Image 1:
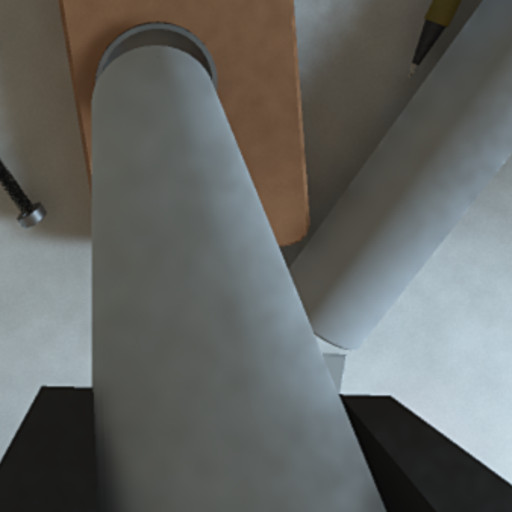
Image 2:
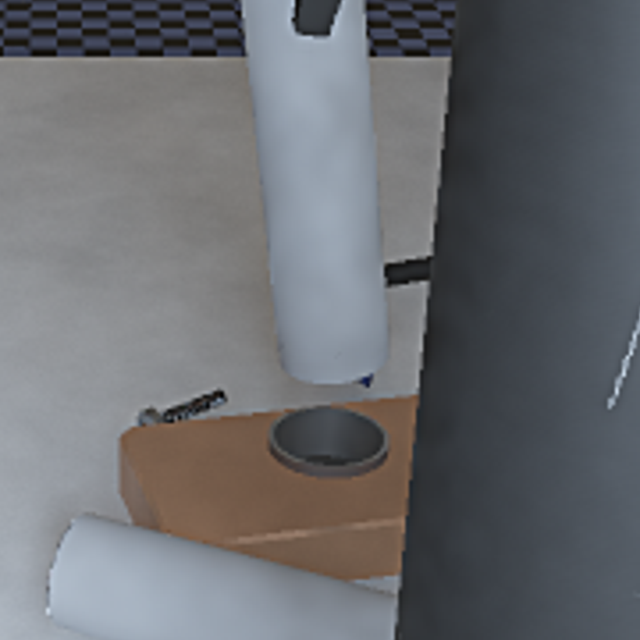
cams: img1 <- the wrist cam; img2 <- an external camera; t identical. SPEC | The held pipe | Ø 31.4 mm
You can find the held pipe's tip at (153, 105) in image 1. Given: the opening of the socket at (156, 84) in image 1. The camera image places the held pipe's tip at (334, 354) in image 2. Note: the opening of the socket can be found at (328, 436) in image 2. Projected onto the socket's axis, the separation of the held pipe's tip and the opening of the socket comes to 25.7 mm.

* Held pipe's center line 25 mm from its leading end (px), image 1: (161, 147)
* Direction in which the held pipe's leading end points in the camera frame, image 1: [0.00, -0.45, 0.89]
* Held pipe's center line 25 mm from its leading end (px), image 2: (327, 277)
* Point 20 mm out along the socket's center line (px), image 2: (333, 376)
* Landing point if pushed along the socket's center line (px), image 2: (328, 432)
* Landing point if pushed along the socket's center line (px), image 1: (148, 83)
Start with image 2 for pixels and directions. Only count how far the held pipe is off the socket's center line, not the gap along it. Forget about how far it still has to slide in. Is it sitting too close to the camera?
No
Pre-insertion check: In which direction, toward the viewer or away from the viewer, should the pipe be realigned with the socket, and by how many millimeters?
Toward the viewer, 2 mm
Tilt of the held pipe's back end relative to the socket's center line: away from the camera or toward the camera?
Toward
